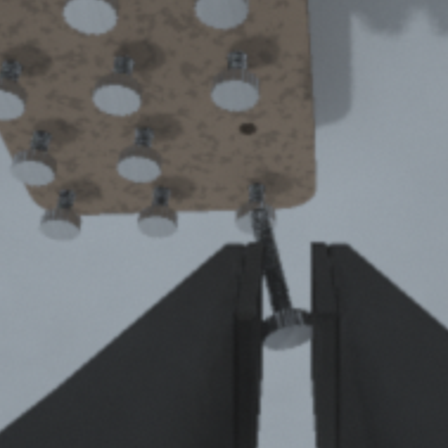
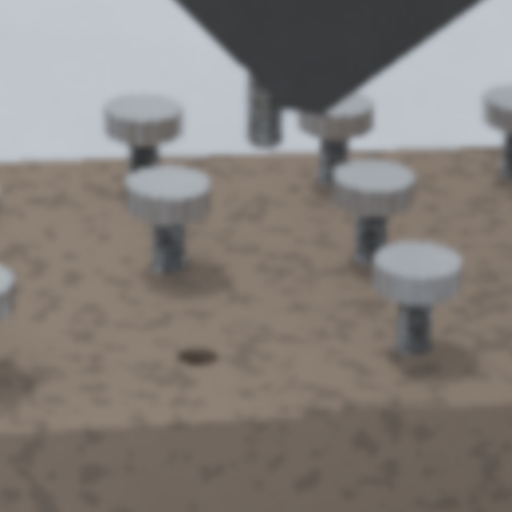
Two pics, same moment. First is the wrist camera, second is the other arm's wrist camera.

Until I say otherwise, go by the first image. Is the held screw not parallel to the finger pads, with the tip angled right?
no
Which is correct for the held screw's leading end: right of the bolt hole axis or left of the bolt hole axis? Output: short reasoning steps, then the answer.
Tip at (258, 212), bolt hole at (247, 128)
Gap along the axis ≈ 19.5 mm
Pushed straight in, it lands at (261, 110)
Its miss has a component of 12.6 px right
Scale that way ≈ 5.96 px/mm
Offset = 12.6 / 5.96 = 2.1 mm
So: right
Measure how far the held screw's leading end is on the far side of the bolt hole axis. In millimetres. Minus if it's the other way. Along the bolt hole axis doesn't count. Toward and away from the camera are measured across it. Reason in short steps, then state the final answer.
The first image: tip at (258, 212), bolt hole at (247, 128)
The second image: tip at (264, 139), bolt hole at (197, 356)
Let g be the gap along the axis, d the offset away from the first image's camera, and s the offset to the right in the first image
s ≈ 2.1 mm
In the first image it looks 12.4 mm out along the axis: 0.79 g + 0.61 d - 0.01 s = 12.4
In the second image it looks 5.0 mm across the axis (right is positive): -1.0 d + 0.03 s = 5.0
Solving: g = 19.5 mm, d = -4.9 mm
So: -4.9
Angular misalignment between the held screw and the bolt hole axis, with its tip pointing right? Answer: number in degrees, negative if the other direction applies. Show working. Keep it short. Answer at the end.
Tip at (258, 212)
10 mm back along its center line: (273, 271)
If it were straight, that would be at (256, 273)
The difference has a component of 16.5 px right
At about 7.06 px/mm, that's 16.5 / 7.06 = 2.3 mm
Its tail end leans asin(2.3 / 10) = 13° that way, so its tip points left
So: -13
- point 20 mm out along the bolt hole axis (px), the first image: (243, 232)
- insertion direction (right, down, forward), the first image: [0.00, -0.71, 0.70]
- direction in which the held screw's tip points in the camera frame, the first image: [-0.23, -0.70, 0.68]
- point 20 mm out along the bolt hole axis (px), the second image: (198, 122)
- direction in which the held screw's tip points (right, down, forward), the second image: [-0.10, 0.72, 0.68]
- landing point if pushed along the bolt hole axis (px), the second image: (260, 368)
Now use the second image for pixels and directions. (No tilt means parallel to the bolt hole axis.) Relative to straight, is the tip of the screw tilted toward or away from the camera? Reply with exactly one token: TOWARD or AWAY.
AWAY
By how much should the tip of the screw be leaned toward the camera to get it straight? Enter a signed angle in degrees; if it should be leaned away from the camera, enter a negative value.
13°
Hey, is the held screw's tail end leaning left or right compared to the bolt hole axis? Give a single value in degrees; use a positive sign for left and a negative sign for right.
-1
